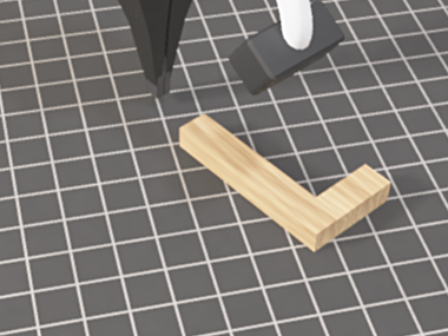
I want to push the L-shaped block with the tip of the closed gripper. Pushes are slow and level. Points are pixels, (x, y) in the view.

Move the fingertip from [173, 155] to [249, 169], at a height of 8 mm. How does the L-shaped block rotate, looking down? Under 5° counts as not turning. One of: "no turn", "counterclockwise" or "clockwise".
clockwise
